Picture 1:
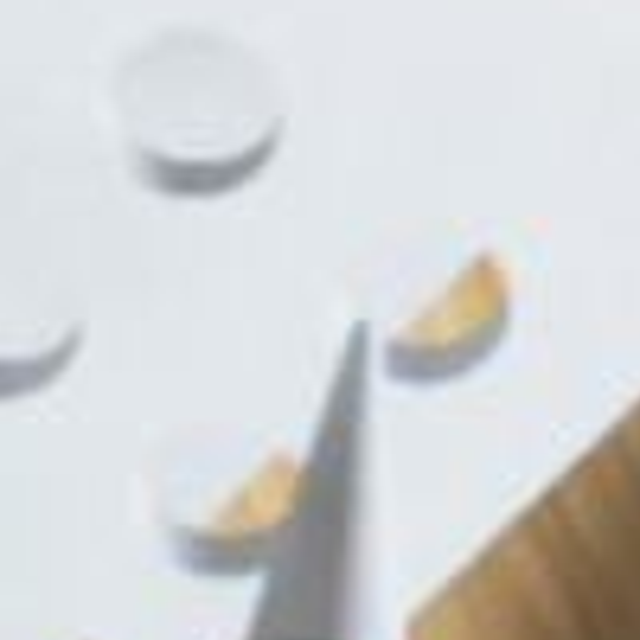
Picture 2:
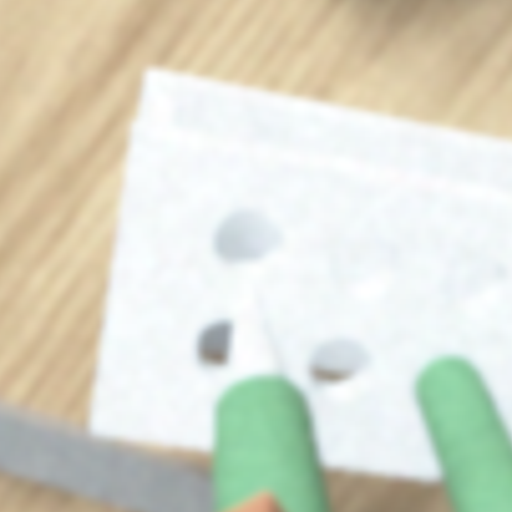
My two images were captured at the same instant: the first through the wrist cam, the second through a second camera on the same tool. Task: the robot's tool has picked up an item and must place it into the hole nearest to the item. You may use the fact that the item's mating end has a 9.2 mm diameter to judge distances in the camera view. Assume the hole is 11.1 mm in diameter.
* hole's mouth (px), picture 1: x=421, y=304
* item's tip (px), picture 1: x=363, y=333
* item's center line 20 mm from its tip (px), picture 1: x=341, y=506
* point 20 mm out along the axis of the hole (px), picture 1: x=419, y=466
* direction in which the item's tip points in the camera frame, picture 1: [0.03, -0.36, 0.93]
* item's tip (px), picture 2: x=247, y=286
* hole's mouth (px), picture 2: x=248, y=242
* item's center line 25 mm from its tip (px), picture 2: x=255, y=355
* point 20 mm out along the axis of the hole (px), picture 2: x=251, y=285
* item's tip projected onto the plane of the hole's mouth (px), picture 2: x=245, y=267
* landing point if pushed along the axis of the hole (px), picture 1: x=366, y=267
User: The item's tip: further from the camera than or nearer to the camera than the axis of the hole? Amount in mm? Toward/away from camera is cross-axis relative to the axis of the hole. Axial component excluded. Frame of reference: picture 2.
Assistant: further, 4.1 mm
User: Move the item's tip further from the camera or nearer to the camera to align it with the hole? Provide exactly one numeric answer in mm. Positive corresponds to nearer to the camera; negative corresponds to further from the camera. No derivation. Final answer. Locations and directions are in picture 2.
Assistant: 4.1
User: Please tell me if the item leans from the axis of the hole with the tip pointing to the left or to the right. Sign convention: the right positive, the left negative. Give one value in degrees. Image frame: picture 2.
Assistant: -0.9
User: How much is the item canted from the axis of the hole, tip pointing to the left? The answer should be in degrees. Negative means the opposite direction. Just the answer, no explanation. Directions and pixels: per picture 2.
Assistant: 0.9
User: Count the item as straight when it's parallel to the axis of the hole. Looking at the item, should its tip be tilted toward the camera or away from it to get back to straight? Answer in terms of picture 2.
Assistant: away
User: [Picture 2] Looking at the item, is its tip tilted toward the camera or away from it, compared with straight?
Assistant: toward
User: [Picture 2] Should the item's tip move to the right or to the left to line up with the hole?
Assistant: right
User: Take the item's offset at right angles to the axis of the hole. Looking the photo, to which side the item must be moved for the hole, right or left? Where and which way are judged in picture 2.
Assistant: Right
